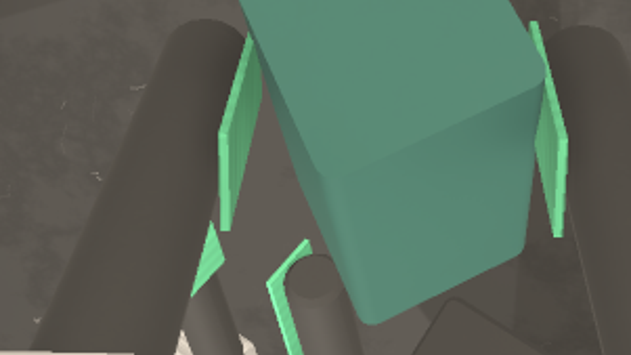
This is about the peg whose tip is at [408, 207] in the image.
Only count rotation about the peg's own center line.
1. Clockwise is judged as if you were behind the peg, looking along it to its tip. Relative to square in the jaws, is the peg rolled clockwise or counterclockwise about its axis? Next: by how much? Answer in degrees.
counterclockwise, 26 degrees
